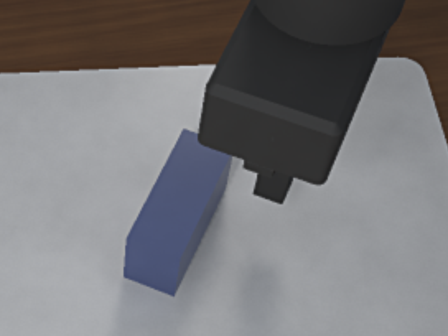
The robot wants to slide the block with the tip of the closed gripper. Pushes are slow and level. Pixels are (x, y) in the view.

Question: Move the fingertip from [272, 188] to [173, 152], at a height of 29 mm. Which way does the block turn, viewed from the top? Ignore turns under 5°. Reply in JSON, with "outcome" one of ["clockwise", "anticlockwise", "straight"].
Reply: {"outcome": "anticlockwise"}
